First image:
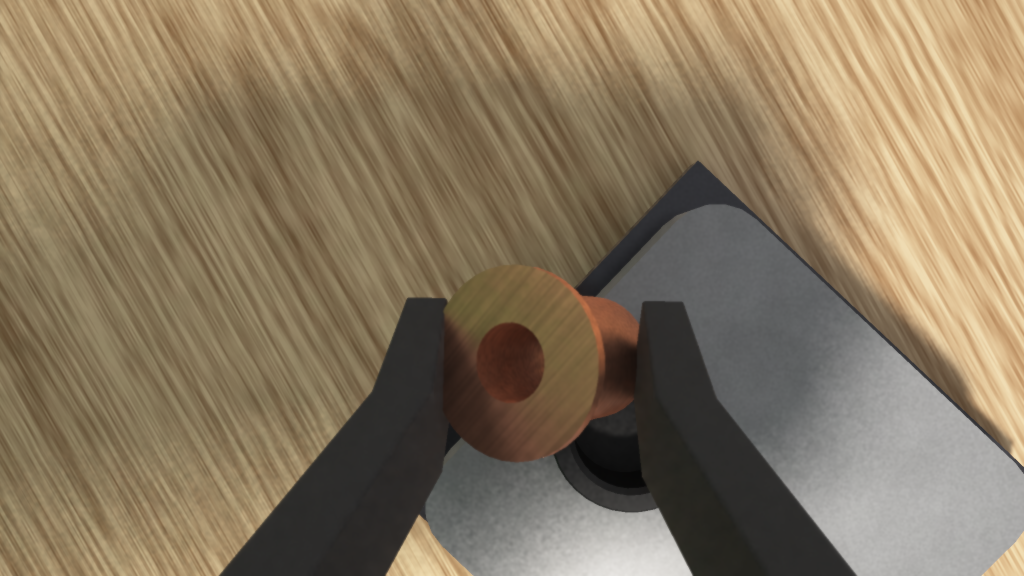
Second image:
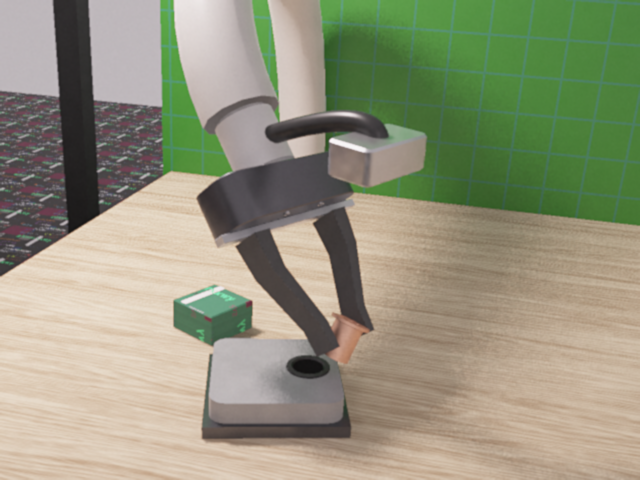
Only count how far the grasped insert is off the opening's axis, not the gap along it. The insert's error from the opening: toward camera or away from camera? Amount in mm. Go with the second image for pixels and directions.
Toward camera, 4.0 mm.
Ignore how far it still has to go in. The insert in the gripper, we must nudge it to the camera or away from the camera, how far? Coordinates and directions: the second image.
Away from the camera, 4.0 mm.
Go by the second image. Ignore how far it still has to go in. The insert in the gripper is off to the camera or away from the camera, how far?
To the camera, 4.0 mm.
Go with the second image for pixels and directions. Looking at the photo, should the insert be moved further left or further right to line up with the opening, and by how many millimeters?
Further left, 17.4 mm
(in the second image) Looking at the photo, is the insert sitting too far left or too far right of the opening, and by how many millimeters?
Too far right, 17.4 mm
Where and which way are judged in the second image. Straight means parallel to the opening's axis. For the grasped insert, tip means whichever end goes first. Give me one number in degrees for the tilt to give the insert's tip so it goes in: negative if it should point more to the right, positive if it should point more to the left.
-22°
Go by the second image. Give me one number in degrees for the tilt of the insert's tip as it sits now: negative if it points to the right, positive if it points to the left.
+22°
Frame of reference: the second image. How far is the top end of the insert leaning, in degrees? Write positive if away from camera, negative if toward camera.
+21°
